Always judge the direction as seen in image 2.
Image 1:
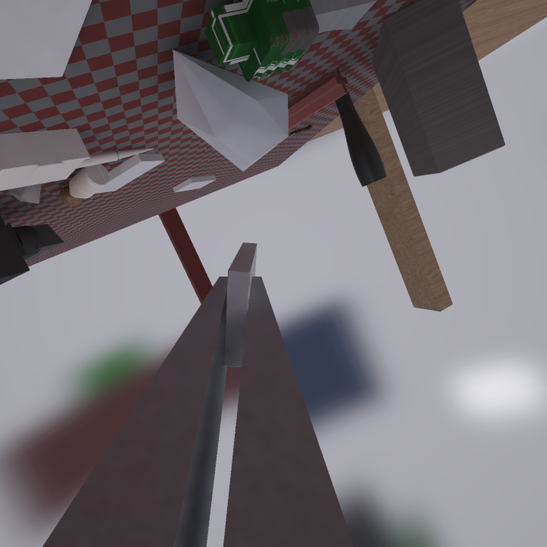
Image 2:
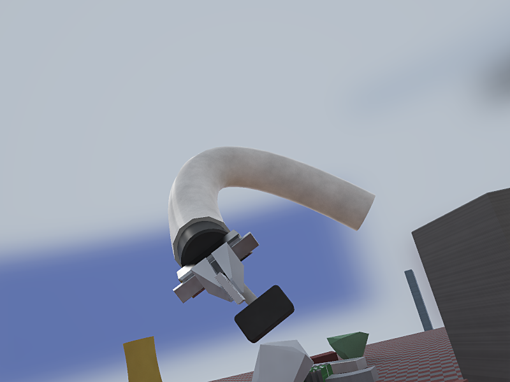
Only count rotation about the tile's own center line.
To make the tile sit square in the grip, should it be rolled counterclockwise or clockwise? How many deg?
clockwise, 4°

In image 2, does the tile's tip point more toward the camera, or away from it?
toward

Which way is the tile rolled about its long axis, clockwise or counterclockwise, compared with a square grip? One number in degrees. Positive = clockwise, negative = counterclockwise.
-4
